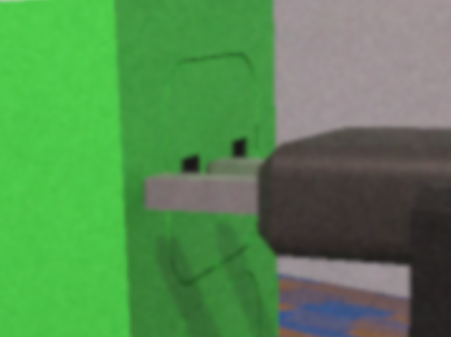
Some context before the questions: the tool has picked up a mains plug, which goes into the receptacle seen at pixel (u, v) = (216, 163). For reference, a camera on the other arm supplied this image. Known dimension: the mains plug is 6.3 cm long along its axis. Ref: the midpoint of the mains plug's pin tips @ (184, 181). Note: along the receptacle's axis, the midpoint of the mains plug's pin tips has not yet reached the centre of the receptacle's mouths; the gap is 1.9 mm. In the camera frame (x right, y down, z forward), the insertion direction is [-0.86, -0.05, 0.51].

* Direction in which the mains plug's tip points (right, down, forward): [-0.85, -0.08, 0.52]
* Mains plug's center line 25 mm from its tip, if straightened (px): (369, 182)
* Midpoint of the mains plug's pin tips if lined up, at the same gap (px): (228, 163)
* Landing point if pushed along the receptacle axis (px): (171, 181)
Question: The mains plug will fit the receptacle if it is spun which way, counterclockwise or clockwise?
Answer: counterclockwise
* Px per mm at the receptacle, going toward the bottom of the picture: 6.5
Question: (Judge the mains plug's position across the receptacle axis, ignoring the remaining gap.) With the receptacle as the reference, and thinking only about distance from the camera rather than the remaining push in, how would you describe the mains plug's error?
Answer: Closer to the camera than the target
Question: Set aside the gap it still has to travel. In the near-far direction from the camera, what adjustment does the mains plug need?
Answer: Move it farther from the camera.
